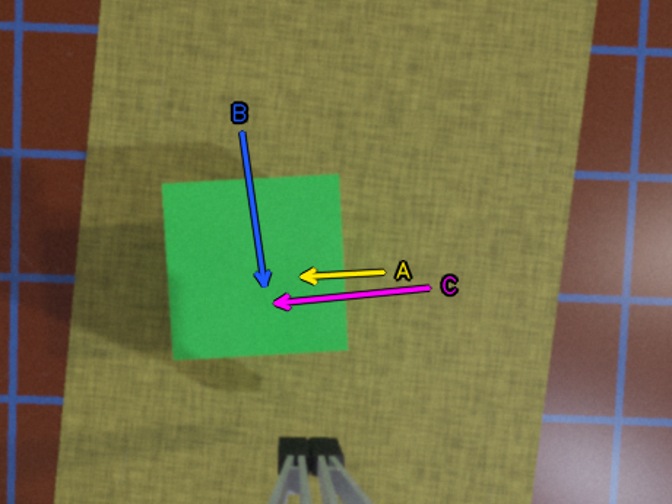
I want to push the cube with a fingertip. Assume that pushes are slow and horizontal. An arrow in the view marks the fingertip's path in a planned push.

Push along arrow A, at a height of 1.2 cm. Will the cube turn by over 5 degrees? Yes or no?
No
